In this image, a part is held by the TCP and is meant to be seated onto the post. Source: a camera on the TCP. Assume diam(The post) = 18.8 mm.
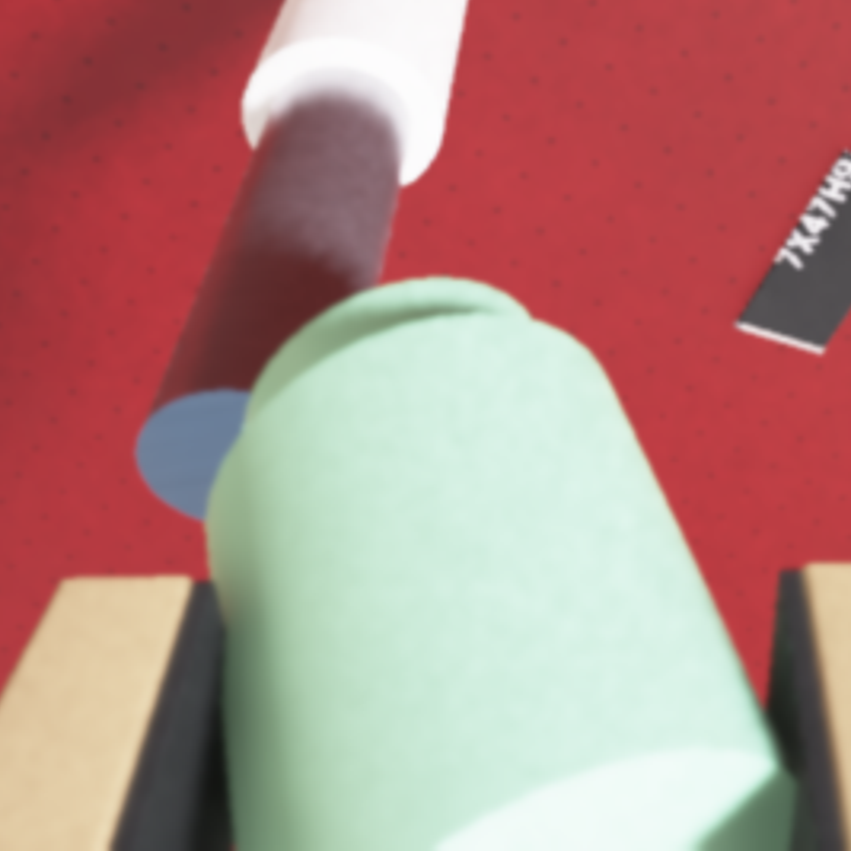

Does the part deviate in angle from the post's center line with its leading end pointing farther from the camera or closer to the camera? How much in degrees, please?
Farther, 7°

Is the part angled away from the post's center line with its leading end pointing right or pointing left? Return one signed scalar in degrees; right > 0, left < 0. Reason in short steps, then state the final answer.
Leading end at (399, 397)
30 mm back along its center line: (499, 753)
If it were straight, that would be at (328, 794)
The difference has a component of 158.2 px right
At about 16.04 px/mm, that's 158.2 / 16.04 = 9.9 mm
Its back end leans asin(9.9 / 30) = 19° that way, so its leading end points left
Answer: -19

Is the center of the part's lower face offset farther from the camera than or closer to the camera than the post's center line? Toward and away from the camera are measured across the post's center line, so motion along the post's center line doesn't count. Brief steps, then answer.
Leading end at (399, 397), post at (237, 461)
Gap along the axis ≈ 7.9 mm
Pushed straight on, it lands at (412, 325)
Its miss has a component of 165.0 px closer to the camera
Scale that way ≈ 7.76 px/mm
Offset = 165.0 / 7.76 = 21.3 mm
Answer: Closer
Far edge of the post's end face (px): (223, 525)
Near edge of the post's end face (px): (252, 393)
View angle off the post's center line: 53°
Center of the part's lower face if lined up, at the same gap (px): (214, 537)
